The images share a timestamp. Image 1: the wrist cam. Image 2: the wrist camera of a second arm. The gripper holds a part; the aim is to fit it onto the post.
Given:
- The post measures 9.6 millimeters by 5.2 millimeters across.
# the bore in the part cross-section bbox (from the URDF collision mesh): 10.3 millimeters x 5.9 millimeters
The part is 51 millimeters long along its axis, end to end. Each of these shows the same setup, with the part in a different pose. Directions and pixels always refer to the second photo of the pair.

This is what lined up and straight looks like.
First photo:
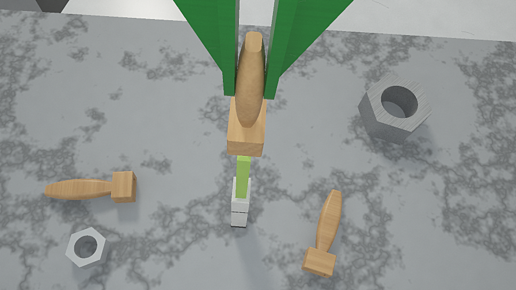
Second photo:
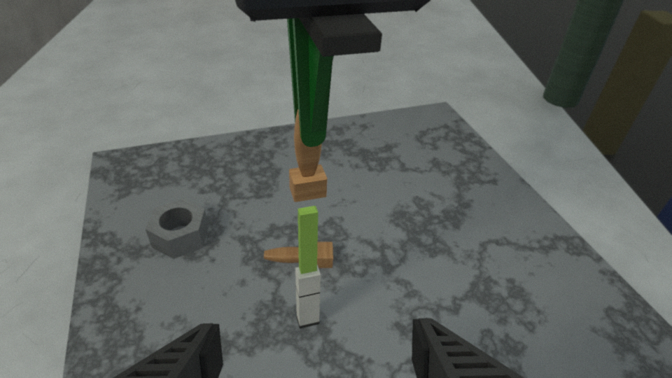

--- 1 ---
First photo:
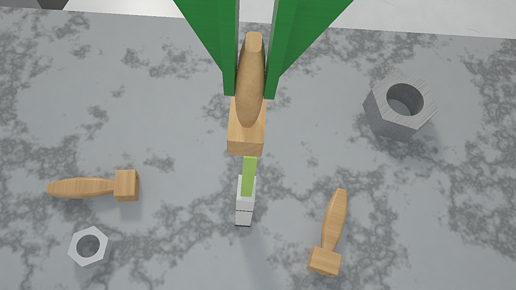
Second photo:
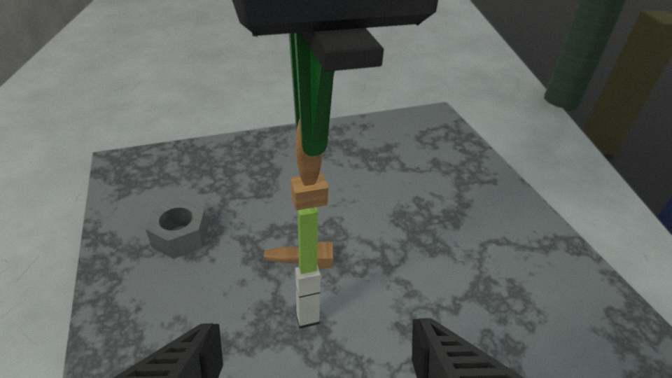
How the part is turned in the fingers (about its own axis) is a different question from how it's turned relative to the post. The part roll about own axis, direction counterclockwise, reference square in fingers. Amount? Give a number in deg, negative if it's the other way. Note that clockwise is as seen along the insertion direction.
0
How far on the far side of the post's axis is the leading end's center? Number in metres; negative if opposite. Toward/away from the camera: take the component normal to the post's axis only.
-0.0023
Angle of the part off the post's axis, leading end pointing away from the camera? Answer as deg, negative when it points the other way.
0
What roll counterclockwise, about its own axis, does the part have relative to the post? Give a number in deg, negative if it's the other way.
0
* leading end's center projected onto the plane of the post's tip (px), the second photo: x=309, y=211
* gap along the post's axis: 0.0079 m

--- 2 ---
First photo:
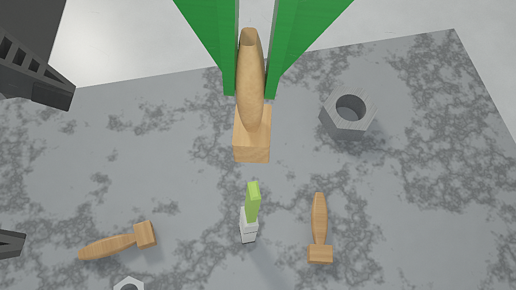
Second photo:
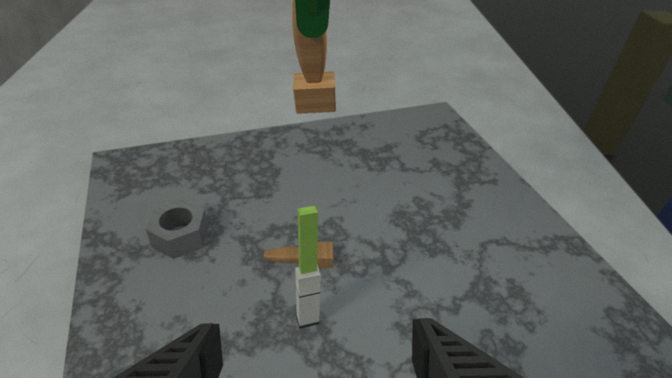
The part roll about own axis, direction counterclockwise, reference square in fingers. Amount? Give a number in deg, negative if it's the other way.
0
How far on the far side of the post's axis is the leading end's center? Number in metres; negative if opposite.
-0.0038
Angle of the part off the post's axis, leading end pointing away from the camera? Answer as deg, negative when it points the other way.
4
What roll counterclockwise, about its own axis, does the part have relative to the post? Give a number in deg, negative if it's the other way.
-15
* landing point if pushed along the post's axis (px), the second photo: x=314, y=213
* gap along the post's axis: 0.0628 m

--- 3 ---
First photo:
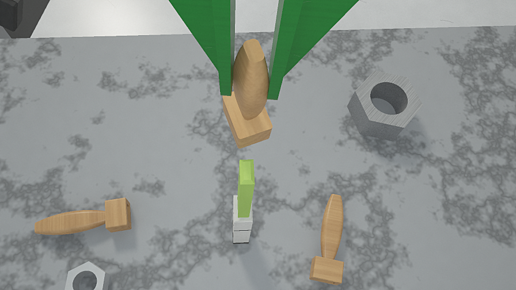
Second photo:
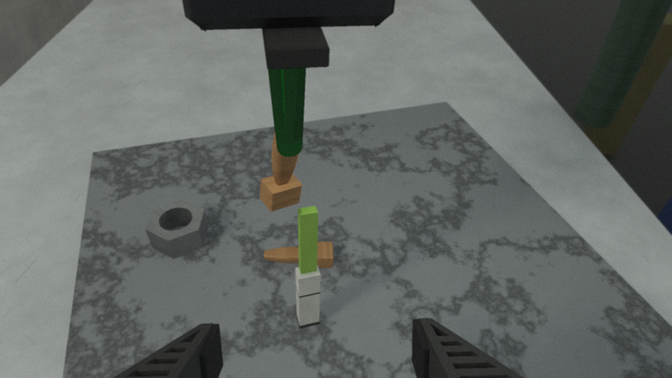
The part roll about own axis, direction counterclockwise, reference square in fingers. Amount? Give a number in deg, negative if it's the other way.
25
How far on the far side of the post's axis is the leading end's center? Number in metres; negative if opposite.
-0.0030
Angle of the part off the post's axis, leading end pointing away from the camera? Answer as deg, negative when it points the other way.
-1
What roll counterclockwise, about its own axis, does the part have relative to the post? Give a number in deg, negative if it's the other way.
19
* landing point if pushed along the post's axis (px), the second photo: x=280, y=213
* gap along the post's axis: 0.0091 m

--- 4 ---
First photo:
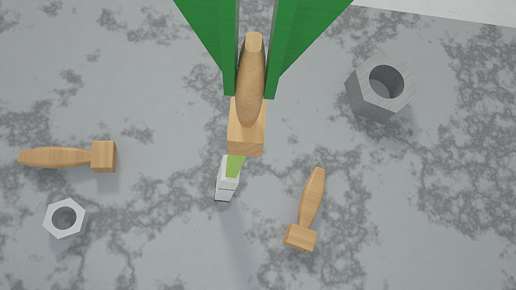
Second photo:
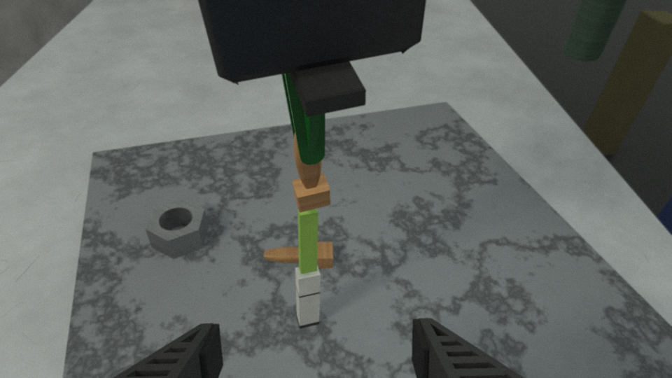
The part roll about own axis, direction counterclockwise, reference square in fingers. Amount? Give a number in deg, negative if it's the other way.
0
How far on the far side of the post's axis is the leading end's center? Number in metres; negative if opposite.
0.0004
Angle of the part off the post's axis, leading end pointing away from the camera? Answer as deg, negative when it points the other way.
7
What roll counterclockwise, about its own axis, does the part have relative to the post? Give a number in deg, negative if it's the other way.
0
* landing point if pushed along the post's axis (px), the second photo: x=312, y=208
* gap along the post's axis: 0.0054 m

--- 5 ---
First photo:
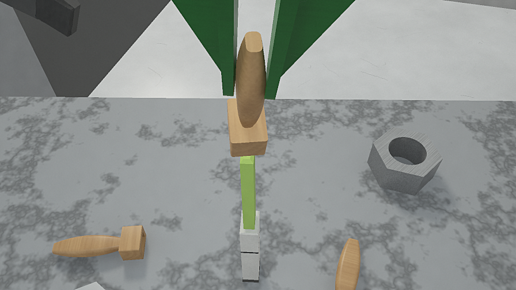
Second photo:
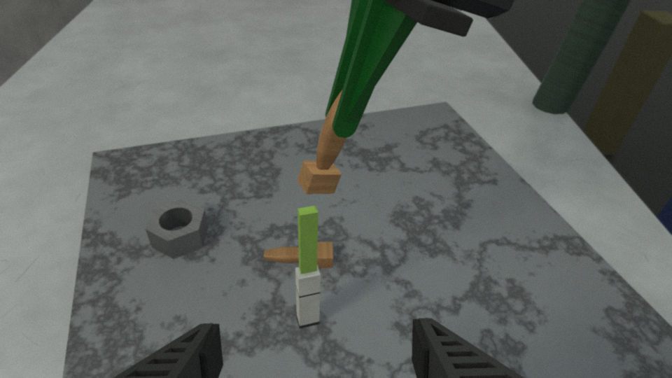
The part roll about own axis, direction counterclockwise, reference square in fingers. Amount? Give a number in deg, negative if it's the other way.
10
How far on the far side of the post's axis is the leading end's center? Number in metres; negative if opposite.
0.0011
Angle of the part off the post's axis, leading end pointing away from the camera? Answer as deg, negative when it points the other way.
-9
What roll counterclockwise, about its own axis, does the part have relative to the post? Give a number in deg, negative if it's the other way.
10
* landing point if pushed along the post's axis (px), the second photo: x=315, y=207
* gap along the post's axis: 0.0137 m
